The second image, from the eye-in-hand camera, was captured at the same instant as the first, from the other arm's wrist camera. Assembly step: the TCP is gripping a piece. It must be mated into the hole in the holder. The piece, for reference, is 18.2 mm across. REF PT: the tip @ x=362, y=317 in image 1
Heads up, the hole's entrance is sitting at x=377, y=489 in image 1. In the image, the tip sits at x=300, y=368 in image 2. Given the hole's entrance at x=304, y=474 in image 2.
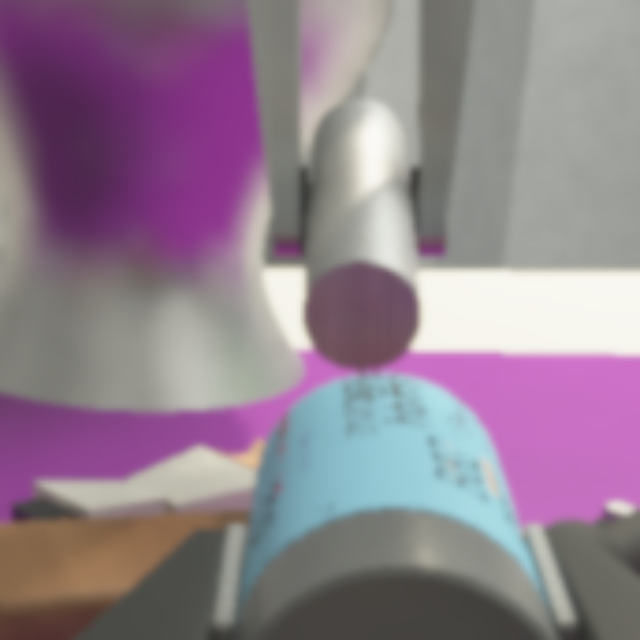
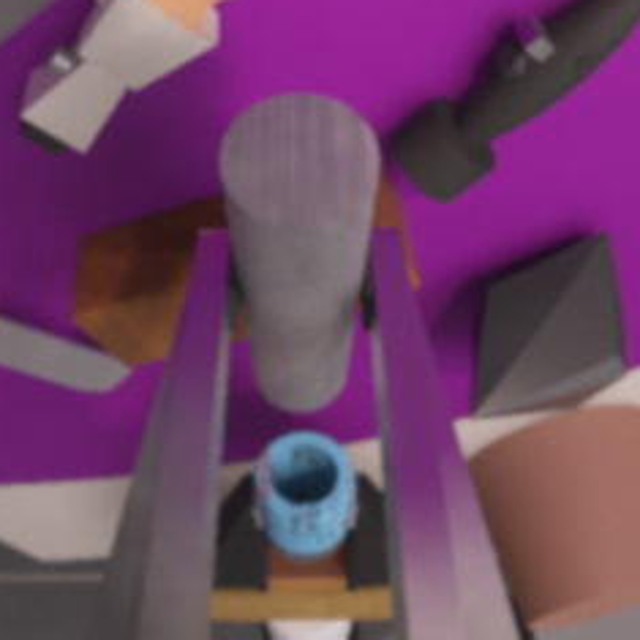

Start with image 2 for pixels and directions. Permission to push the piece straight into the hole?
Not yet. Swing the piece's back end 11° away from the viewer, pivoting on its tip. Shift the piece 1.9 mm away from the viewer. Then push it straight in.
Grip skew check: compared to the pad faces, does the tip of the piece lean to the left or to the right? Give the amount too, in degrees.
0°
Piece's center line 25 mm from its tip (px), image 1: x=360, y=253
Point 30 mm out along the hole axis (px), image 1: x=368, y=405
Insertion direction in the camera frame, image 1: [0.00, 0.33, -0.95]
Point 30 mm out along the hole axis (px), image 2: x=302, y=432
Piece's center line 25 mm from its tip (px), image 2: x=300, y=327
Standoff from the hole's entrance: 67.8 mm
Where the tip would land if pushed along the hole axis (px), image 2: x=304, y=480
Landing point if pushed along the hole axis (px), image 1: x=377, y=473
